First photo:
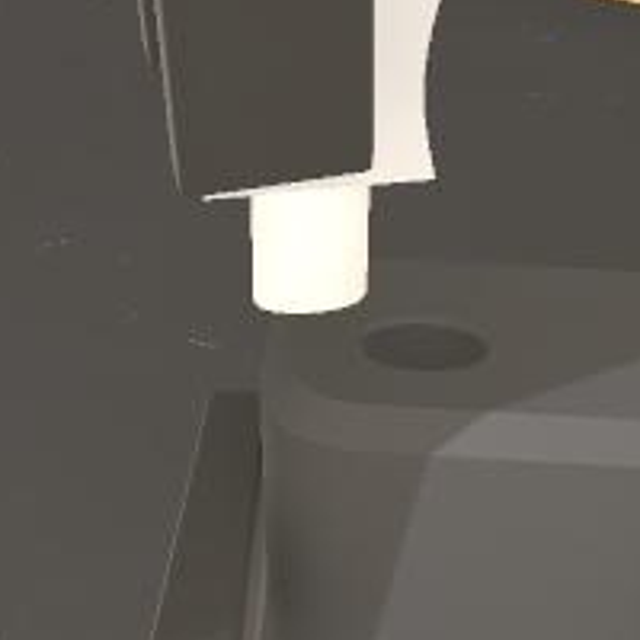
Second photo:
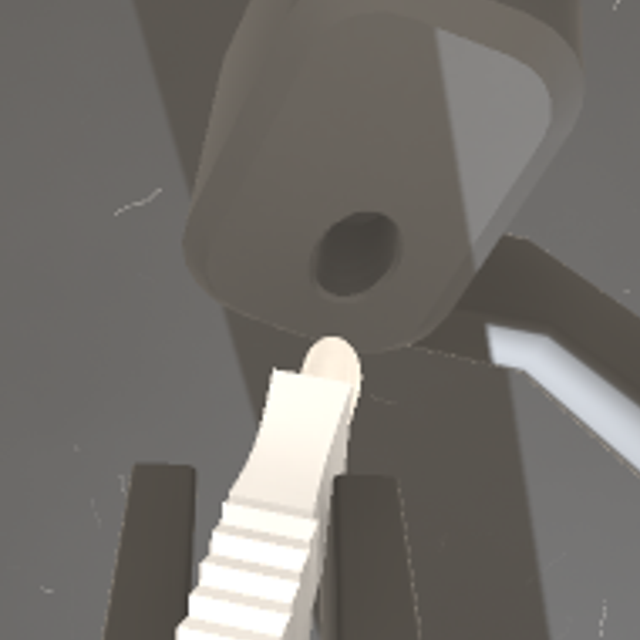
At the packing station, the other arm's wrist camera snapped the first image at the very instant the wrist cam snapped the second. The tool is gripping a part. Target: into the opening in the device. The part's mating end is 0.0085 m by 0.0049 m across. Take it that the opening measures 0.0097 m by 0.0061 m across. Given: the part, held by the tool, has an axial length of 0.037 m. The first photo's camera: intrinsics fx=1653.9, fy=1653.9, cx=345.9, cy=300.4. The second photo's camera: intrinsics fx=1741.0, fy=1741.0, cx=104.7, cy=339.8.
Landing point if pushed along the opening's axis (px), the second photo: (337, 333)
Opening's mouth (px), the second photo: (355, 258)
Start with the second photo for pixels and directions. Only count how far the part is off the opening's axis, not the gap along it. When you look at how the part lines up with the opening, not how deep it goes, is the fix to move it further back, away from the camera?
No
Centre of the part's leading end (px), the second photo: (332, 374)
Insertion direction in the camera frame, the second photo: [0.18, -0.68, 0.71]
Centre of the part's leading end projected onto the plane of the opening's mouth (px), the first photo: (310, 352)
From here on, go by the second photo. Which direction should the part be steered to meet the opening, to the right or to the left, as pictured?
It should be steered to the right.
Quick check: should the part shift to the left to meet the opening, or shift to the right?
It should shift to the right.
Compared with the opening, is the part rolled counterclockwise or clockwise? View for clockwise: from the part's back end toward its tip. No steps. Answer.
Counterclockwise
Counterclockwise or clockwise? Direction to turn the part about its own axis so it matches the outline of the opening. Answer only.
Clockwise
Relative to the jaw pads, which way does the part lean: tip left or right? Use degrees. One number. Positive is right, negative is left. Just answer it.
13
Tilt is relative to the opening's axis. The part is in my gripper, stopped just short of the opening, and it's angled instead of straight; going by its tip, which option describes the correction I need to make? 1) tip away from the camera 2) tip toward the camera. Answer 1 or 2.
2
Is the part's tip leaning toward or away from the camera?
It's leaning away from the camera.
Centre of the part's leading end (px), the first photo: (309, 297)
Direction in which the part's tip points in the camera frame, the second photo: [0.30, -0.62, 0.72]
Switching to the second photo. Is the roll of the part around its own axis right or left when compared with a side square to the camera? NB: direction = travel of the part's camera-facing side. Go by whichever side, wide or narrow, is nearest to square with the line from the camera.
Left
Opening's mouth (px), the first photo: (423, 342)
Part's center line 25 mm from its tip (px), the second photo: (263, 592)
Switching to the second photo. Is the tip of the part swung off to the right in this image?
Yes.
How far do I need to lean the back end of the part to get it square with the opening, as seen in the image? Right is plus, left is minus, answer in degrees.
7°
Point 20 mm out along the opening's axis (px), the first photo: (430, 107)
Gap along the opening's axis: 5.0 mm
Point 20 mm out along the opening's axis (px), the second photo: (334, 433)
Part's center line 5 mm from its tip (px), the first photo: (310, 235)
